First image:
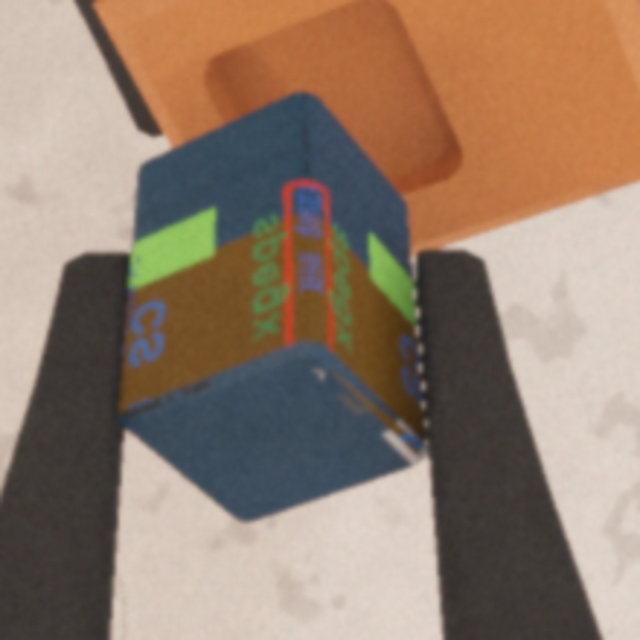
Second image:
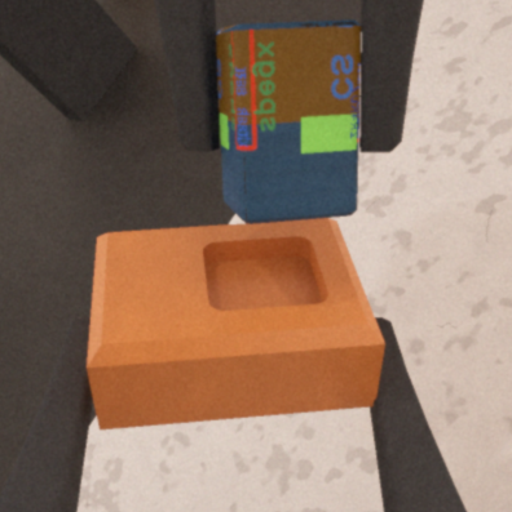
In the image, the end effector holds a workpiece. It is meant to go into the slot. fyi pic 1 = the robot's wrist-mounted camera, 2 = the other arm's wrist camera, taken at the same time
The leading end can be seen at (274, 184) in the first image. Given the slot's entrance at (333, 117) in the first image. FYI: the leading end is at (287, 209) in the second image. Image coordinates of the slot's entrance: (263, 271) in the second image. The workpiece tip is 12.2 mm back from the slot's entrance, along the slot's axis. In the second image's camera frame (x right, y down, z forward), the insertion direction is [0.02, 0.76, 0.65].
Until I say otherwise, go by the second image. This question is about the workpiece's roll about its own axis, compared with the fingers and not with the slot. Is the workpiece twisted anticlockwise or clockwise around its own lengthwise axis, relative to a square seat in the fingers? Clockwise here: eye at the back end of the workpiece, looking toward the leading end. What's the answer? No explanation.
Anticlockwise
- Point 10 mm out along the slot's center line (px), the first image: (320, 169)
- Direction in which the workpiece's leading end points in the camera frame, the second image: [0.04, 0.94, 0.35]
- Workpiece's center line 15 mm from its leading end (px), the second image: (285, 107)
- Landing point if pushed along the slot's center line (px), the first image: (293, 120)

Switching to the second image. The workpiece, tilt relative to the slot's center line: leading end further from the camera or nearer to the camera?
Nearer

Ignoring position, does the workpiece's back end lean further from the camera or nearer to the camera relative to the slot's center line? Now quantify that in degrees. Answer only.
Further, 20 degrees
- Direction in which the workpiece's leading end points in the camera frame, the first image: [-0.01, -0.74, 0.67]
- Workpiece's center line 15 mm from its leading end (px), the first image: (274, 325)

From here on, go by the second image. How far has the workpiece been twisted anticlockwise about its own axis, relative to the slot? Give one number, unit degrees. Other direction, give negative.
5
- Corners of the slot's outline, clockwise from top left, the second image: (201, 243), (309, 235), (331, 302), (209, 312)

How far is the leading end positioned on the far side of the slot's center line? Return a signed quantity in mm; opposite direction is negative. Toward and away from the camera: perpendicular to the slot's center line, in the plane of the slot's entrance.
-0.5
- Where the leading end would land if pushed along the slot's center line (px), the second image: (284, 273)
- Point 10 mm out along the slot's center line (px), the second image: (263, 219)
